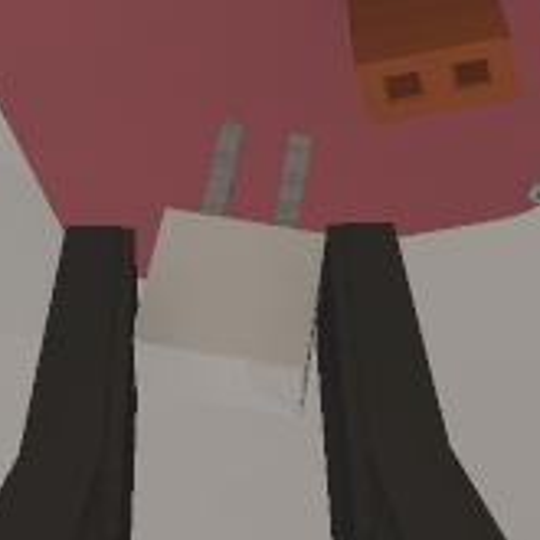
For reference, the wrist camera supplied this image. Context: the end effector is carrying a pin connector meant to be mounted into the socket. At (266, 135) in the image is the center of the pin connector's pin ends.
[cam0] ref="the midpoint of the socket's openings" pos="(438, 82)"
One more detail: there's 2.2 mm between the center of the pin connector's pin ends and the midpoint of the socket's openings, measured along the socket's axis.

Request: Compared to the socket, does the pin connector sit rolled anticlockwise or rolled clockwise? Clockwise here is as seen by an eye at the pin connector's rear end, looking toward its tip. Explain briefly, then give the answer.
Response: Across its tip, its midline runs from (223, 128) to (311, 142)
Matched to the socket, that would run from (224, 137) to (310, 134)
So it's rolled about 16° clockwise
So: Clockwise

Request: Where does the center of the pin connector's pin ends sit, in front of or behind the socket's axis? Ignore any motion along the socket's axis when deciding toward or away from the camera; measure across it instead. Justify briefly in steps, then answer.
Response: Tip at (266, 135), socket at (438, 82)
Gap along the axis ≈ 2.2 mm
Pushed straight in, it lands at (266, 121)
Its miss has a component of 23.2 px away from the viewer
Scale that way ≈ 6.13 px/mm
Offset = 23.2 / 6.13 = 3.8 mm
So: Behind

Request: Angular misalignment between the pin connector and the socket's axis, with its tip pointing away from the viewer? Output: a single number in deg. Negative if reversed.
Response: -2

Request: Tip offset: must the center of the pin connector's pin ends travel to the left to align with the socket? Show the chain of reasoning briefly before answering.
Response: Tip at (266, 135), socket at (438, 82)
Gap along the axis ≈ 2.2 mm
Pushed straight in, it lands at (266, 121)
Its miss has a component of 175.5 px to the left
Scale that way ≈ 8.58 px/mm
Offset = 175.5 / 8.58 = 20.5 mm
So: No

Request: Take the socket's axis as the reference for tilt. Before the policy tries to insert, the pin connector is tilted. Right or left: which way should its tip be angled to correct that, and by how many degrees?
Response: Left, 11 degrees

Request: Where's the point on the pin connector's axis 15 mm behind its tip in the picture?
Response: (244, 246)

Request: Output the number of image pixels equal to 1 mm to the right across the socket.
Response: 8.7

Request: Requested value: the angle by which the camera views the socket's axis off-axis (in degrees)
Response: 46°

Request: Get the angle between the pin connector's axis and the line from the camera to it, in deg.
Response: 51°

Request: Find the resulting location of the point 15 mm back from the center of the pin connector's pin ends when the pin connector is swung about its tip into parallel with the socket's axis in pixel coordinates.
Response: (269, 243)

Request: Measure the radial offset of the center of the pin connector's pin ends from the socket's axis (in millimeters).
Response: 20.8 mm

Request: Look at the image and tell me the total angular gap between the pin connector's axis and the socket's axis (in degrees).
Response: 11°
